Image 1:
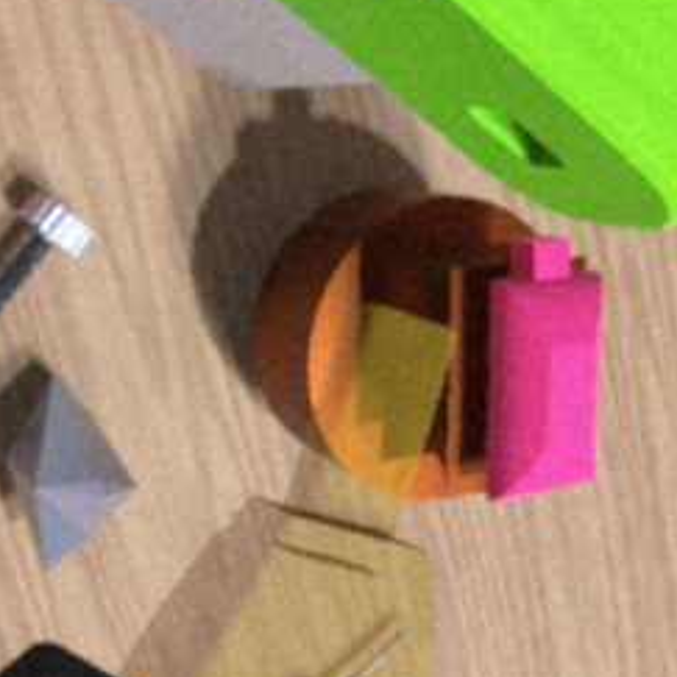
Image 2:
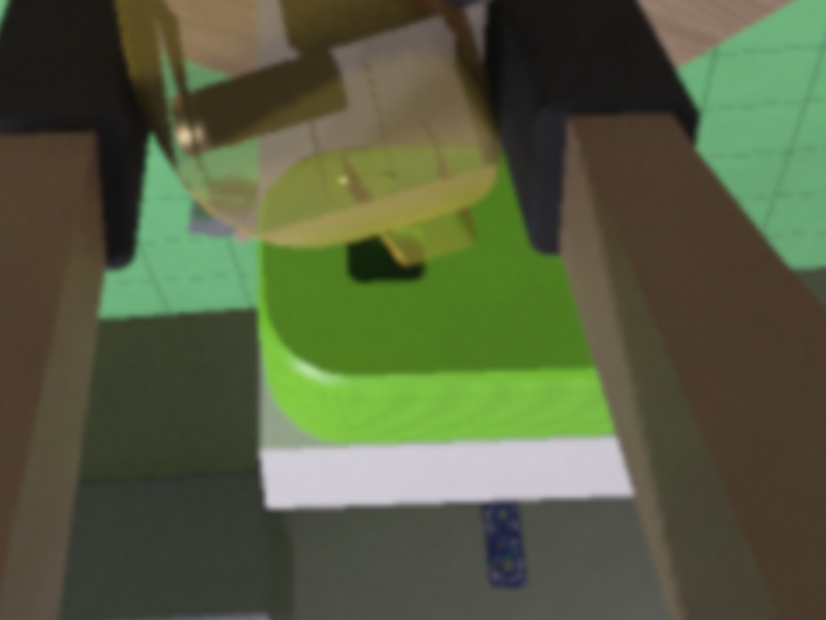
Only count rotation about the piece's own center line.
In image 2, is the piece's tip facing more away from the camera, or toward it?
Away
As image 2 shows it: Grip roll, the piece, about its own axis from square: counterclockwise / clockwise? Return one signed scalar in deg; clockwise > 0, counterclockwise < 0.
-9
